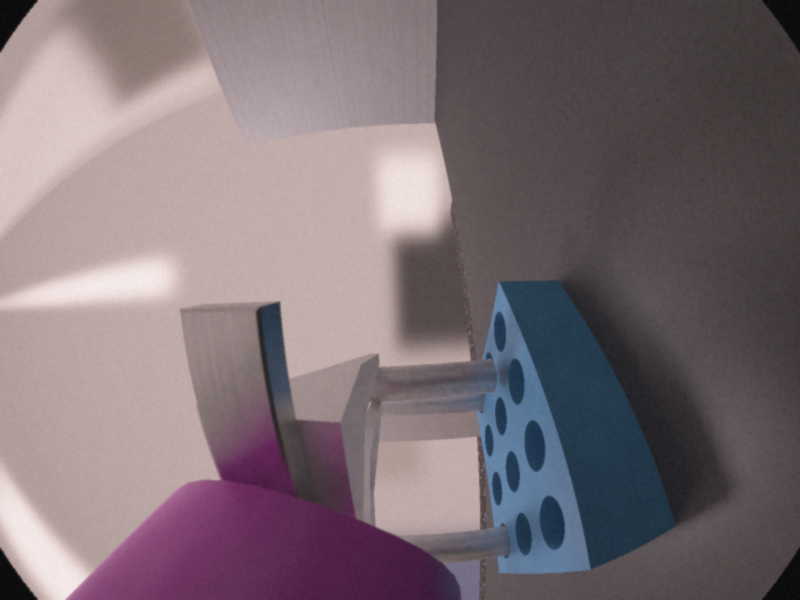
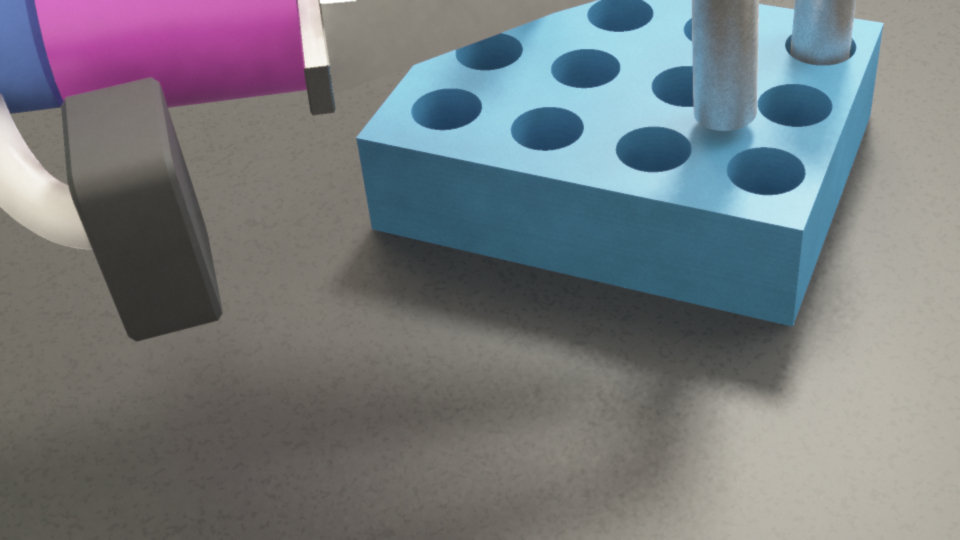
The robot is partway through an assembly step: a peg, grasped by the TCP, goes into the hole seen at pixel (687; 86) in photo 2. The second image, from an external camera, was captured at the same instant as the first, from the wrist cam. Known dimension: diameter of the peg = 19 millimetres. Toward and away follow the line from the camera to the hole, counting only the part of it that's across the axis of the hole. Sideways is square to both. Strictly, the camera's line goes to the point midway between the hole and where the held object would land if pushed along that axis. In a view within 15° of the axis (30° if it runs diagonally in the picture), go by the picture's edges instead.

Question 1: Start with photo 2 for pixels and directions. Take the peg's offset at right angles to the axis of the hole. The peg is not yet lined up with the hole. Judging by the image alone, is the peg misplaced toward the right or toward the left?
Toward the right

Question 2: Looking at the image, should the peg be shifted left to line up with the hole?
Yes

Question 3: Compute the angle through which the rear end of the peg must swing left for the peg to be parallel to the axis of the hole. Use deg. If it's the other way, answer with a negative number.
-2.4

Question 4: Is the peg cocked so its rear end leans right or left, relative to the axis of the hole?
Left

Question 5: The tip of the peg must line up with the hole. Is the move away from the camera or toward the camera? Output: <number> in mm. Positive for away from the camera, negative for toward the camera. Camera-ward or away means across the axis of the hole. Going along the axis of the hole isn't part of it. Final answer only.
21

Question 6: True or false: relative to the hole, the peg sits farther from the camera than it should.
False
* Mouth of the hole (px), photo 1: (500, 416)
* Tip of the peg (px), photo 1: (491, 375)
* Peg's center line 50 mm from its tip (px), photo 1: (401, 383)
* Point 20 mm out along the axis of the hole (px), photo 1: (466, 419)
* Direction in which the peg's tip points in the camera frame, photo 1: [1.00, -0.05, 0.01]
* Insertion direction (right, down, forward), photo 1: [1.00, -0.04, -0.03]
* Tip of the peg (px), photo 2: (725, 111)
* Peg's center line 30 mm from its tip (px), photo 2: (725, 27)
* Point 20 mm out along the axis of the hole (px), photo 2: (689, 32)
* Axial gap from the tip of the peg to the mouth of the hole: 6 mm
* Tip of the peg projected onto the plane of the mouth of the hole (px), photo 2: (724, 126)
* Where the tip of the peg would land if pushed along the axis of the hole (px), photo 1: (500, 375)
